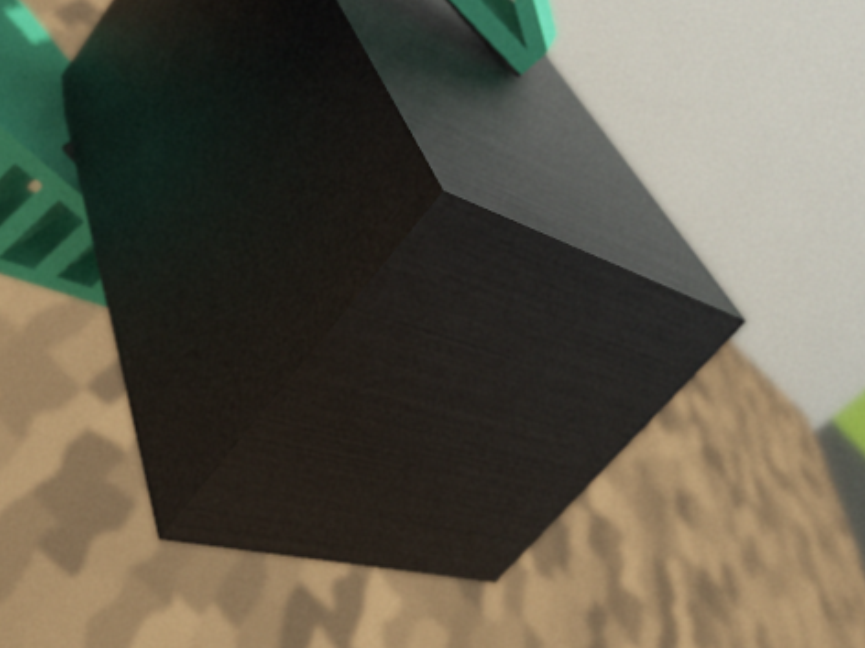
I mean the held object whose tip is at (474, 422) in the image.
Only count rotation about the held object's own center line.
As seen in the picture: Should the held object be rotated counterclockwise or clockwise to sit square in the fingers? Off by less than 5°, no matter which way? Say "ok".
Clockwise
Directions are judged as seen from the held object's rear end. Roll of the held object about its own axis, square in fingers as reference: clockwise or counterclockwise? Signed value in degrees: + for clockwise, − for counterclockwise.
7
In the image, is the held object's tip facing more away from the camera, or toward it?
Toward
